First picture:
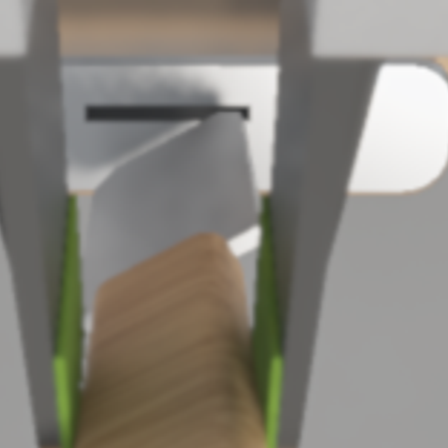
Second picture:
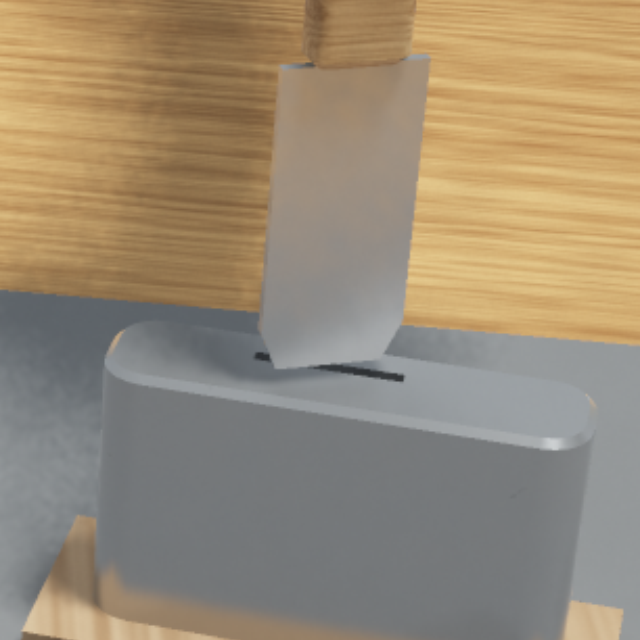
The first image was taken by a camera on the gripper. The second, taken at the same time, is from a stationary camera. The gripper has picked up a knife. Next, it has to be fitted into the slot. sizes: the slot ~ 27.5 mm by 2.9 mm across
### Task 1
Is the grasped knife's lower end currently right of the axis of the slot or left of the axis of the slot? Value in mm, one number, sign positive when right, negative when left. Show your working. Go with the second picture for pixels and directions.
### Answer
Tip at (327, 363), slot at (328, 366)
Gap along the axis ≈ 3.0 mm
Pushed straight in, it lands at (325, 377)
Its miss has a component of 2.2 px left
Scale that way ≈ 5.55 px/mm
Offset = 2.2 / 5.55 = 0.4 mm
=> -0.4
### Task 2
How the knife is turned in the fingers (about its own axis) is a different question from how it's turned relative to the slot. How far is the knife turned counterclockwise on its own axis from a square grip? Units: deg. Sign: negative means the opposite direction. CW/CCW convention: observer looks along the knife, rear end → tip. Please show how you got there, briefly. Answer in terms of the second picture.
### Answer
Across its tip, its midline runs from (274, 368) to (379, 358)
Square in the fingers, that would run from (273, 354) to (381, 371)
So it's rolled about 29° counterclockwise
=> +29
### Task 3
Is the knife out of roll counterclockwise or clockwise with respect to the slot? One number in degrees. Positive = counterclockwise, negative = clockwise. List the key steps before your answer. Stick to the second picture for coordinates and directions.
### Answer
Across its tip, its midline runs from (274, 368) to (379, 358)
Matched to the slot, that would run from (273, 354) to (381, 371)
So it's rolled about 29° counterclockwise
=> +29
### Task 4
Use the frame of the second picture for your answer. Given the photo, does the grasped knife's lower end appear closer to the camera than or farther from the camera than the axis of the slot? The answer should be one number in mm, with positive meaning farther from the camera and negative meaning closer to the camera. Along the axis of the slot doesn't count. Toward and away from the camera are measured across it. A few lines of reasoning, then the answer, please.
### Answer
The second picture: tip at (327, 363), slot at (328, 366)
The first picture: tip at (168, 142), slot at (168, 113)
Let g be the gap along the axis, d the offset away from the second picture's camera, and s the offset to the right in the second picture
s ≈ -0.4 mm
In the second picture it looks 0.7 mm out along the axis: 0.87 g + 0.49 d = 0.7
In the first picture it looks 4.8 mm out along the axis: 0.27 g - 0.96 d - 0.13 s = 4.8
Solving: g = 3.1 mm, d = -4.1 mm
=> -4.1
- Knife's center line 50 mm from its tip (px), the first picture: (168, 253)
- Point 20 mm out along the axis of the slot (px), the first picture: (167, 148)
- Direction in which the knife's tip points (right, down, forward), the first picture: [0.00, -0.40, 0.92]
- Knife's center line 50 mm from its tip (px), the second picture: (350, 112)
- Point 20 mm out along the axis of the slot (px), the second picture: (337, 270)
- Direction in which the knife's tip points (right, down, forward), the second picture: [-0.01, 0.88, 0.48]
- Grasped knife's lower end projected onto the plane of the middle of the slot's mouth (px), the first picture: (168, 137)
